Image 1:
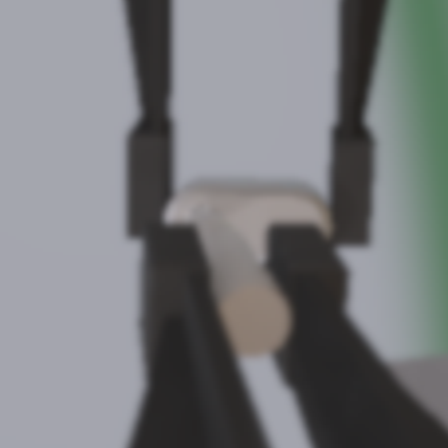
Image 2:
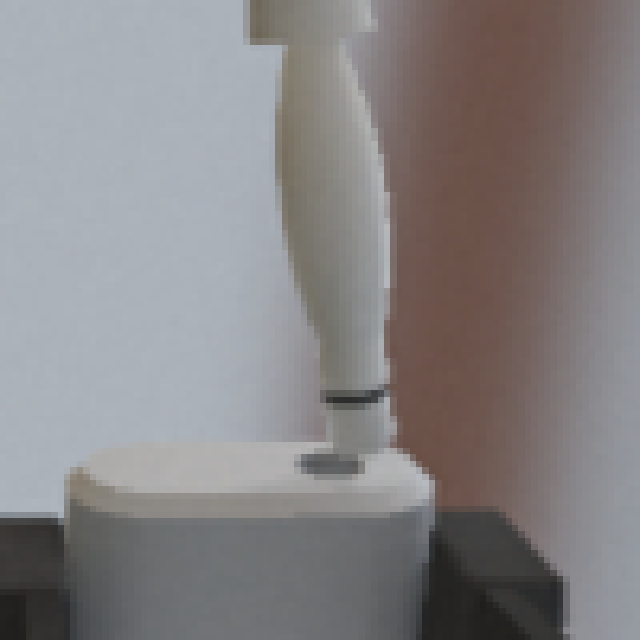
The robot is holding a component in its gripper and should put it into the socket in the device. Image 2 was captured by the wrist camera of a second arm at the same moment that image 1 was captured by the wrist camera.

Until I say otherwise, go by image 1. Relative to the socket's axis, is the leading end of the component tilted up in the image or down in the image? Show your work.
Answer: Leading end at [198, 217]
50 mm back along its center line: [235, 289]
If it were straight, that would be at [171, 272]
The difference has a component of 16.9 px down in the image
At about 7.82 px/mm, that's 16.9 / 7.82 = 2.2 mm
Its tail end leans asin(2.2 / 50) = 3° that way, so its leading end points up in the image
Final answer: up

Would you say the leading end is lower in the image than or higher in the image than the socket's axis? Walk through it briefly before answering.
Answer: Leading end at [198, 217], socket at [211, 225]
Gap along the axis ≈ 1.9 mm
Pushed straight in, it lands at [199, 215]
Its miss has a component of 9.9 px up in the image
Scale that way ≈ 5.86 px/mm
Offset = 9.9 / 5.86 = 1.7 mm
Final answer: higher

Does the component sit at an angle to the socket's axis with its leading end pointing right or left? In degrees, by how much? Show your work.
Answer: Leading end at [198, 217]
50 mm back along its center line: [235, 289]
If it were straight, that would be at [171, 272]
The difference has a component of 64.0 px right
At about 7.99 px/mm, that's 64.0 / 7.99 = 8.0 mm
Its tail end leans asin(8.0 / 50) = 9° that way, so its leading end points left
Final answer: left, 9 degrees
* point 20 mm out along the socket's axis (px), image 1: [204, 244]
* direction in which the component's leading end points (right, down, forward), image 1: [-0.01, -0.05, 1.00]
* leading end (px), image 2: [362, 448]
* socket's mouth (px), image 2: [329, 464]
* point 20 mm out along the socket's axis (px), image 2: [343, 210]
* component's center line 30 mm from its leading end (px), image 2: [313, 56]
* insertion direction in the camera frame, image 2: [0.00, 0.96, 0.27]
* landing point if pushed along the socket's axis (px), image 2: [360, 472]

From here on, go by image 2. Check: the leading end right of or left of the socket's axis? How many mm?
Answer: right, 2.4 mm
